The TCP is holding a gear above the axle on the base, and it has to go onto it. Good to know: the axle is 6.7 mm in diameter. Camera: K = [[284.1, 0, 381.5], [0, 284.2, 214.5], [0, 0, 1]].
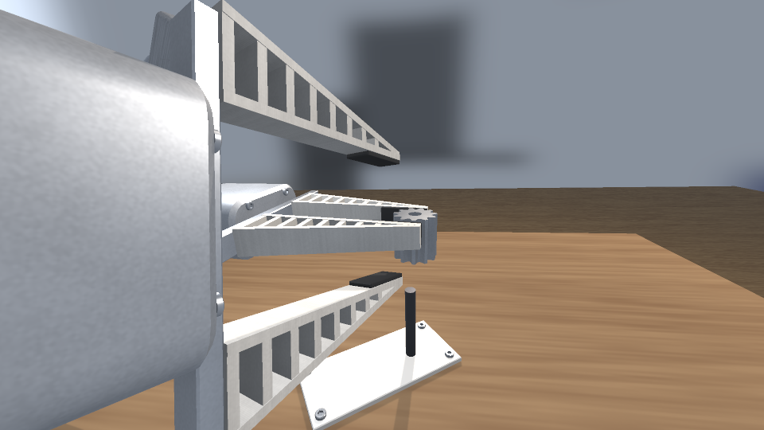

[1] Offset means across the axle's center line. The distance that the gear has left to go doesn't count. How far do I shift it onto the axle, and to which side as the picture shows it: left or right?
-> 3 mm to the left
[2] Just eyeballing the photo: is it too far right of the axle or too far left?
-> It's too far right.
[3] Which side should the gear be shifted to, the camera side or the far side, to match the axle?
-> The far side, 12 mm.
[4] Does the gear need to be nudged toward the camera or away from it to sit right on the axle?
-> Away from it
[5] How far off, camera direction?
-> 12 mm too close to the camera.
